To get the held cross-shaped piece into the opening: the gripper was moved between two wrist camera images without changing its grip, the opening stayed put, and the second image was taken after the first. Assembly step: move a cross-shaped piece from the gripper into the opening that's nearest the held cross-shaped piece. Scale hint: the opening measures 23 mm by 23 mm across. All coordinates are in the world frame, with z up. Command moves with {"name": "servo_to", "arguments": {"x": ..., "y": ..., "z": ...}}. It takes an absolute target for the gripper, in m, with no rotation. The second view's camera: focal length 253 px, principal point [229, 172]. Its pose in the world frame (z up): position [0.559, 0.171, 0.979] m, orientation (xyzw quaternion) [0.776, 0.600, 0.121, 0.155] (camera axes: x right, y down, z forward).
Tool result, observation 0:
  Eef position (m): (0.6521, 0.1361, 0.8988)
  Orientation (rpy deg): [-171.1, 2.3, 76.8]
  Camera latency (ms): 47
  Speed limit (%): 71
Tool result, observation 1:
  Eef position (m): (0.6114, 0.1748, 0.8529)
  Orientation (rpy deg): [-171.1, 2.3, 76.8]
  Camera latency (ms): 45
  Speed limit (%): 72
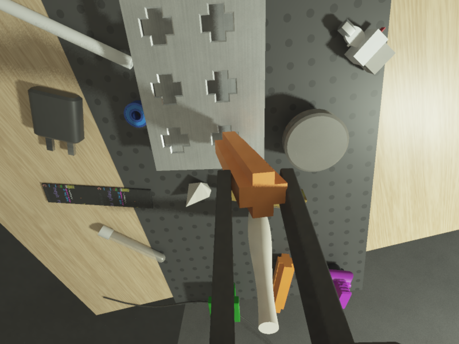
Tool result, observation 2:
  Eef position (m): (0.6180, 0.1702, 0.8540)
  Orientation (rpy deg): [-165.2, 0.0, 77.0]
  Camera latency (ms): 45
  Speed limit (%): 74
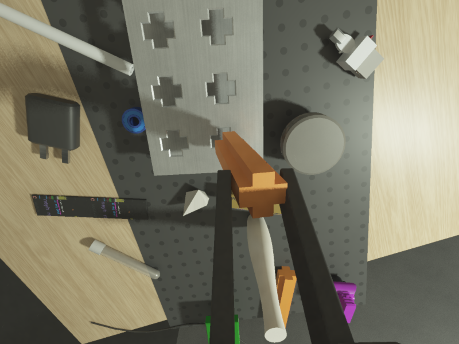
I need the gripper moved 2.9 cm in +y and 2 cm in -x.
{"name": "servo_to", "arguments": {"x": 0.5980, "y": 0.1992, "z": 0.8540}}
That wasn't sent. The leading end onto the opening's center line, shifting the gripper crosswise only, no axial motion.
{"name": "servo_to", "arguments": {"x": 0.6187, "y": 0.1656, "z": 0.8540}}
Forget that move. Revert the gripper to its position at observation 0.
{"name": "servo_to", "arguments": {"x": 0.6521, "y": 0.1361, "z": 0.8988}}
